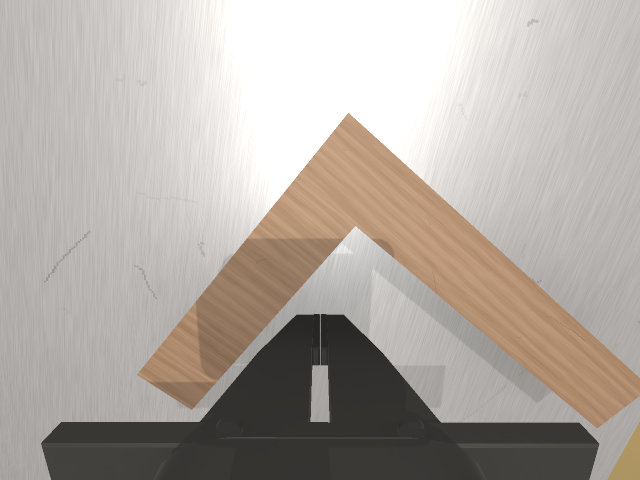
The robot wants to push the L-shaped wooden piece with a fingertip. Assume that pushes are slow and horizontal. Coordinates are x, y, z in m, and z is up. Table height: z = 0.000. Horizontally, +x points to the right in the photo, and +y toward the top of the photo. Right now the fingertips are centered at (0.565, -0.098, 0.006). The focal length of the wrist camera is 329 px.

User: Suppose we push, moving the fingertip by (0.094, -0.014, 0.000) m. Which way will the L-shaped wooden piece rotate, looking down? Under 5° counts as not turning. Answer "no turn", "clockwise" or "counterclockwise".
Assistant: counterclockwise

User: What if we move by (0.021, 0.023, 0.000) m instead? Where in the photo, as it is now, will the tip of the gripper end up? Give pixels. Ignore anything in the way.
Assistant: (380, 262)
